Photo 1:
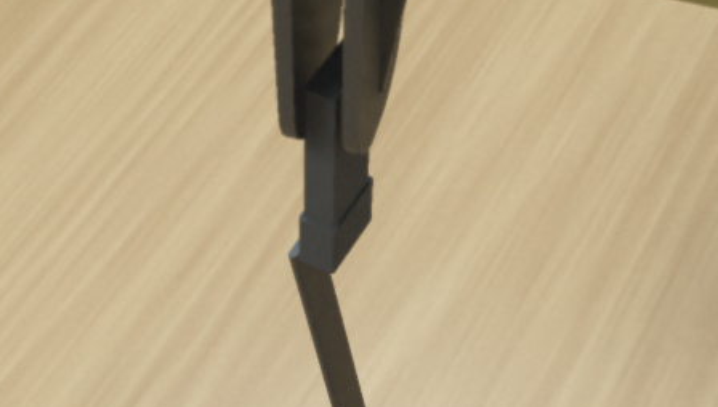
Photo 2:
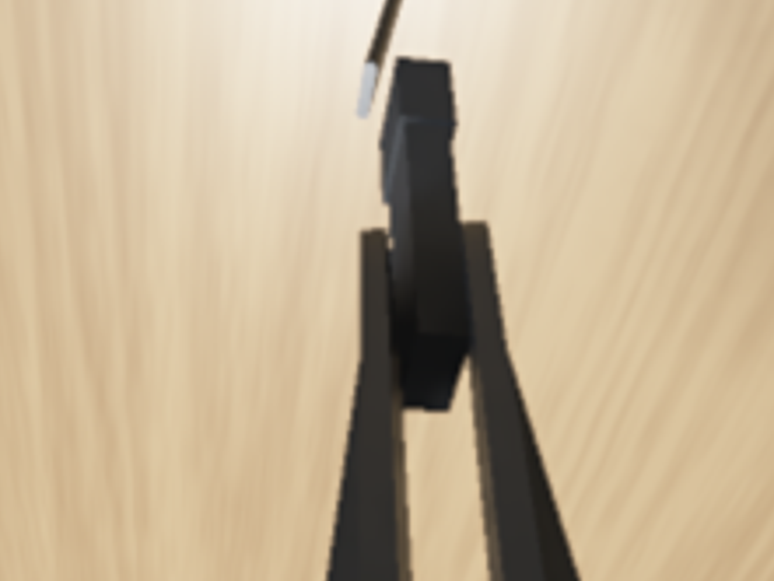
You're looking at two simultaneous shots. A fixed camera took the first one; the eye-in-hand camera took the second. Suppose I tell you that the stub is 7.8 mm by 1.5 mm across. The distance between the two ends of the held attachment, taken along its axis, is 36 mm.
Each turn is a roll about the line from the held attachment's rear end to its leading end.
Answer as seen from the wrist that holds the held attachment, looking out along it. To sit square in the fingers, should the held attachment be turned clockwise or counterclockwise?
Counterclockwise
